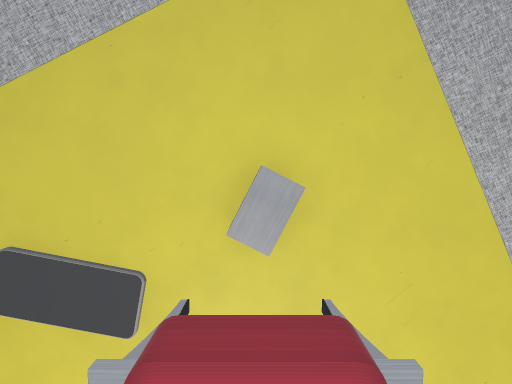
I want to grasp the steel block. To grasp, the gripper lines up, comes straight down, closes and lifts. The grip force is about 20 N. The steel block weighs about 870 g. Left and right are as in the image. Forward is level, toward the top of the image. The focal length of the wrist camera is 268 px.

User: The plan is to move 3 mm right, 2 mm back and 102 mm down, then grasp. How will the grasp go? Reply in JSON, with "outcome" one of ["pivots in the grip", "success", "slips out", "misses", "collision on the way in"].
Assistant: {"outcome": "misses"}

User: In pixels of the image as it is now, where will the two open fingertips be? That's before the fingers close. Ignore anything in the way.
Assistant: (221, 249) and (297, 249)

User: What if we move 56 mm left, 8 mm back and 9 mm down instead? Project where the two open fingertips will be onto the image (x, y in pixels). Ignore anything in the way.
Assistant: (93, 311) and (217, 311)

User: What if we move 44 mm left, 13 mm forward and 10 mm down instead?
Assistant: (113, 274) and (237, 274)

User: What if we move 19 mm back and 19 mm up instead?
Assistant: (180, 365) and (330, 365)

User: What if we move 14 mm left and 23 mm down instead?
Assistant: (175, 286) and (289, 286)

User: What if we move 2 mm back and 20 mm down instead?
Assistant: (197, 291) and (313, 291)

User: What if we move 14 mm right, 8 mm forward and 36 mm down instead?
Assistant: (223, 265) and (329, 265)

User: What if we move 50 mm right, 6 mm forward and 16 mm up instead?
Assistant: (289, 309) and (438, 309)

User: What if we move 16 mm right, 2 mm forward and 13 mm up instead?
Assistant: (216, 315) and (361, 315)
